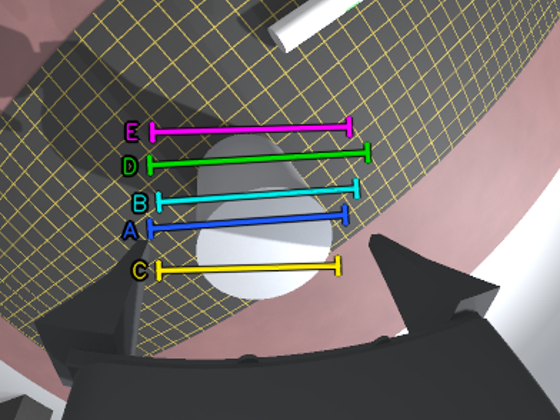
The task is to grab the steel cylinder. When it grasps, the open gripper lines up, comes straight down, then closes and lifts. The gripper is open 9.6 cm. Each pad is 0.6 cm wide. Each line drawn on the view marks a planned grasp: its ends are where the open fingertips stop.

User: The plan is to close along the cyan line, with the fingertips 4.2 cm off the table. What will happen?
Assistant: It's held firmly, and lifts cleanly.
